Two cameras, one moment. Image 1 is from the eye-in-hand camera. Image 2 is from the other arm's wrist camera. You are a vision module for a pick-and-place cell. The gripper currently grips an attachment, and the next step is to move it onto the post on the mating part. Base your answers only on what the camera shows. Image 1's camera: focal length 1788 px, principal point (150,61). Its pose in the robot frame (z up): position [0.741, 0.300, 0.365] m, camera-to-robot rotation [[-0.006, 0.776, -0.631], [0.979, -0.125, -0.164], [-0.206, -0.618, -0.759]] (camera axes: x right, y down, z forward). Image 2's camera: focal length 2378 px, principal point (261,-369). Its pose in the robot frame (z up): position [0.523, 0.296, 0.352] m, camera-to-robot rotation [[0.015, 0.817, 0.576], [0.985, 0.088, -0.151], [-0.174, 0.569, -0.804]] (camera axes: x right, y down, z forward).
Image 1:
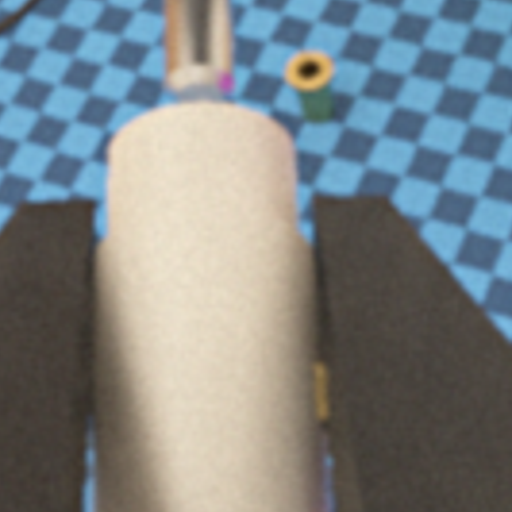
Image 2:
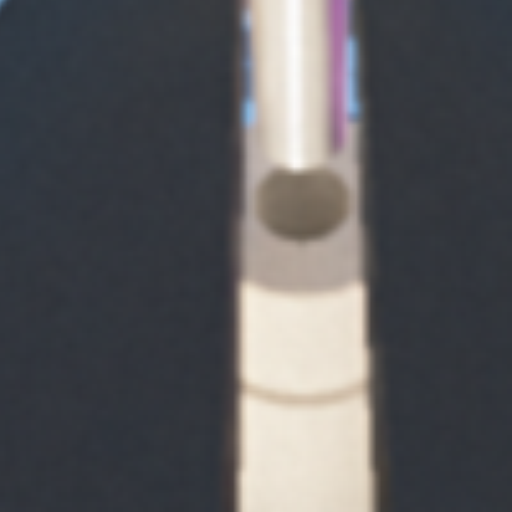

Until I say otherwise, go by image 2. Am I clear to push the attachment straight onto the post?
Yes. It's lined up and straight, so slide it straight on.
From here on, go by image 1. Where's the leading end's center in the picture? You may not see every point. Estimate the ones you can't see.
(201,153)
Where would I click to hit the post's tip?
(199,96)
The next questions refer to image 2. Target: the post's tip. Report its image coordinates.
(300,141)
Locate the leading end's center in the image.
(302,201)
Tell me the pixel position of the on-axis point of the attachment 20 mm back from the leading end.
(305,372)
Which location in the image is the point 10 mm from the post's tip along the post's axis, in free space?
(302,237)
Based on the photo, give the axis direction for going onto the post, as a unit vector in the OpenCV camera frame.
[-0.02, -0.80, -0.60]
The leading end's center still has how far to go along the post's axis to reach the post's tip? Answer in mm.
6.1 mm
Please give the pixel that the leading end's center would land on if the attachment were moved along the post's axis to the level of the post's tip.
(301,142)
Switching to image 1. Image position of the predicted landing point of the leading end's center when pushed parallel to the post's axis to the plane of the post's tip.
(200,96)
